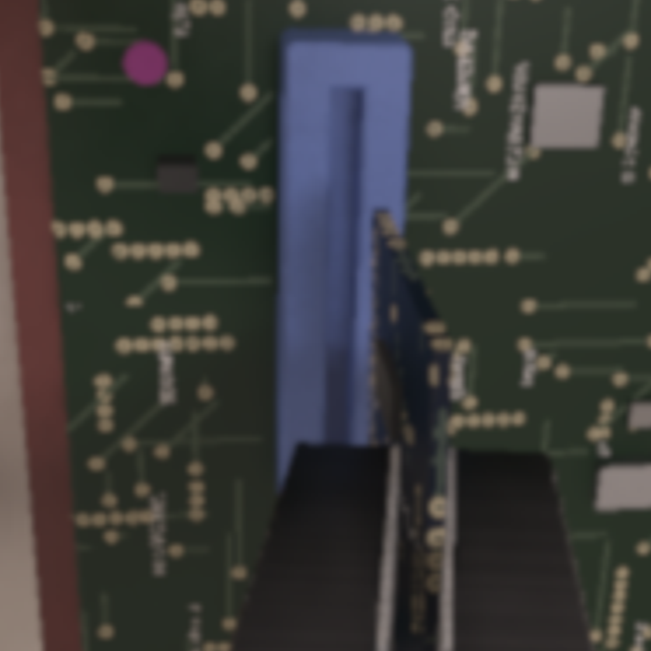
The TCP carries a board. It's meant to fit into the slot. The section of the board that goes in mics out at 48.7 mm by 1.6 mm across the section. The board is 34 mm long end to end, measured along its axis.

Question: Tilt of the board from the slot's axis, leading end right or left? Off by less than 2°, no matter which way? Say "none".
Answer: none
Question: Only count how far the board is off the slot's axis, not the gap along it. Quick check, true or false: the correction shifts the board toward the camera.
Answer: True
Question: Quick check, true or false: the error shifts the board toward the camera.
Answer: False
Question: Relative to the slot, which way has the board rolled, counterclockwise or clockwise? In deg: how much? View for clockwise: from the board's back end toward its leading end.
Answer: Counterclockwise, 1.3°
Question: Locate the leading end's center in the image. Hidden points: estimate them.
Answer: (375, 422)
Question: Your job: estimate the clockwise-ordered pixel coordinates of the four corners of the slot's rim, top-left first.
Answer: (333, 90), (364, 90), (350, 489), (323, 490)
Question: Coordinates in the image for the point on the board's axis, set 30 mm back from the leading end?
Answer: (425, 583)
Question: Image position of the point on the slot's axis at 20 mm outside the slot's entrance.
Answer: (366, 379)
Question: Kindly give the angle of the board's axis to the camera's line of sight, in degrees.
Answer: 29.6°
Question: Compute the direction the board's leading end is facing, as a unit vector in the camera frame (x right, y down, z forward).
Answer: [-0.20, -0.43, 0.88]
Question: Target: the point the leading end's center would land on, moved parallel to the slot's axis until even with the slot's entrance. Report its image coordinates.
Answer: (353, 351)
